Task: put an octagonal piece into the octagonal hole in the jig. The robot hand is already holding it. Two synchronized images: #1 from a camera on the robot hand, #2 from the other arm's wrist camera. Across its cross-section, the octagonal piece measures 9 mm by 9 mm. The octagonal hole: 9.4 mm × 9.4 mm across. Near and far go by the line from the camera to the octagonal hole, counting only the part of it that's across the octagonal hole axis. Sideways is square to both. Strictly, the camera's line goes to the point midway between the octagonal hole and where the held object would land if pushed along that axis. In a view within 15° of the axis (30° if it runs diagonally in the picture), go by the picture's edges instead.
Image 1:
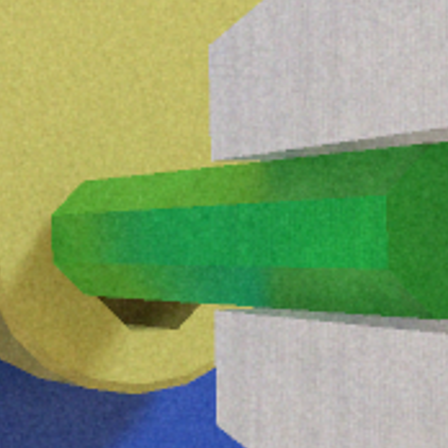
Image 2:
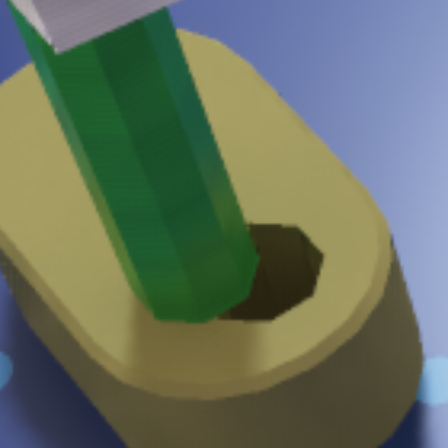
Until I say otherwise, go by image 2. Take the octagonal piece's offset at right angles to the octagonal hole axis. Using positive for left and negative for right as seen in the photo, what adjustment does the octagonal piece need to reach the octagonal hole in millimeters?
-4 mm
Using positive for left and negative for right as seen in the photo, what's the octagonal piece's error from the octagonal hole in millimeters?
+4 mm
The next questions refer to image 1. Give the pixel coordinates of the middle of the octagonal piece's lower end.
(106, 237)
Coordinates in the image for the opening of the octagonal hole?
(153, 271)
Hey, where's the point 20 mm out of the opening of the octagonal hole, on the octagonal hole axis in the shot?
(253, 274)
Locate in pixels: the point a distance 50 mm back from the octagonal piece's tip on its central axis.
(406, 231)
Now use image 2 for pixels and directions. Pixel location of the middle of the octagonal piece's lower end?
(195, 275)
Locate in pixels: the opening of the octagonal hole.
(258, 272)
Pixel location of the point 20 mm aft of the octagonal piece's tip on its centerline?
(122, 92)
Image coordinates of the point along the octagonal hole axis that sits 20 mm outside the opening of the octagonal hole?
(191, 89)
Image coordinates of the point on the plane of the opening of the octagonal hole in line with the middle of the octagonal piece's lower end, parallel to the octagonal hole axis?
(196, 276)
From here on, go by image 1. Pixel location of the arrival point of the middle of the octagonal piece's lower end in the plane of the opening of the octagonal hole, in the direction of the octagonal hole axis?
(106, 237)
